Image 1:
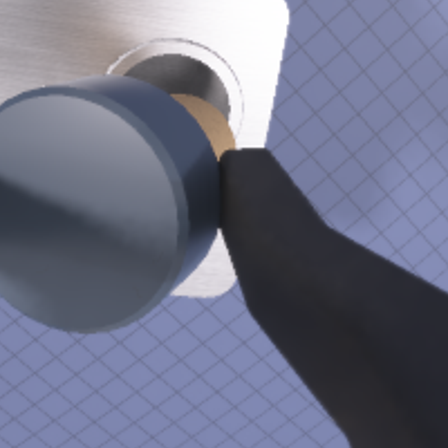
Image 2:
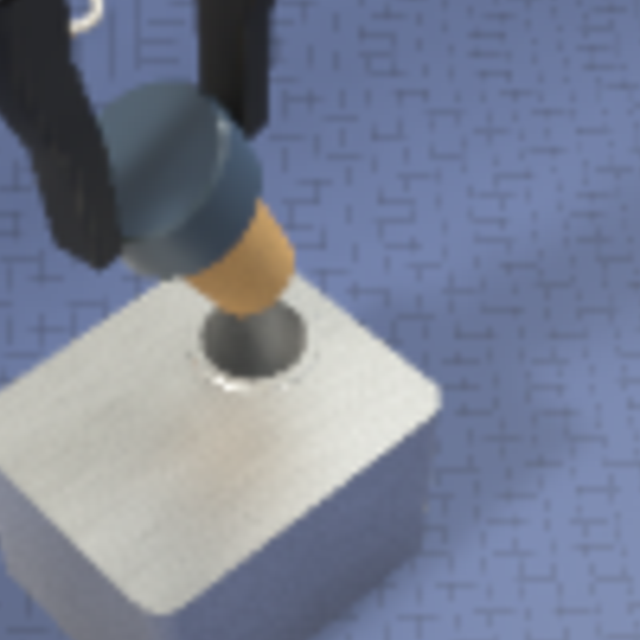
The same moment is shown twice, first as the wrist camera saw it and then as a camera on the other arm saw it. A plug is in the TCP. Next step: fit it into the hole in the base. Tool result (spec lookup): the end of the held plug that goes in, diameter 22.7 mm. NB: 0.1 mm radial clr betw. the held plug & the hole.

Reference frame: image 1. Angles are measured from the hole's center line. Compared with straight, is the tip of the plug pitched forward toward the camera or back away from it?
The tip is pitched back away from the camera.

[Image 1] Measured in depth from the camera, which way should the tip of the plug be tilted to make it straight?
Toward the camera

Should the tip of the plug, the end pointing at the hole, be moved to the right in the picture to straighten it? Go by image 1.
No

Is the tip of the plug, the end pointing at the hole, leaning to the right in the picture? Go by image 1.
Yes

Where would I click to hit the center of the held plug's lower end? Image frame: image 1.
(181, 150)

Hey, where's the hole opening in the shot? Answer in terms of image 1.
(169, 112)

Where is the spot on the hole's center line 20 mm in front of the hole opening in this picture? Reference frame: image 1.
(181, 151)

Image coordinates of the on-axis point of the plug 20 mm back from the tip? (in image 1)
(136, 175)

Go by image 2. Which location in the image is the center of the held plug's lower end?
(251, 271)

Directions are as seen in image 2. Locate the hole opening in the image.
(254, 337)

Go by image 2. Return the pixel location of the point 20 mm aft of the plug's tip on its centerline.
(205, 223)

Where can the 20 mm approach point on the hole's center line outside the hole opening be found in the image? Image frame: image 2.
(251, 270)

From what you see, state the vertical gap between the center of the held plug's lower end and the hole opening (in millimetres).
19.8 mm

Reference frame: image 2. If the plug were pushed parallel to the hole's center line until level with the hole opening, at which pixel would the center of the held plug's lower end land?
(254, 336)

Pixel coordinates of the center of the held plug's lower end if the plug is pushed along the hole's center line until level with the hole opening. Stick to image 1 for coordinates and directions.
(169, 112)
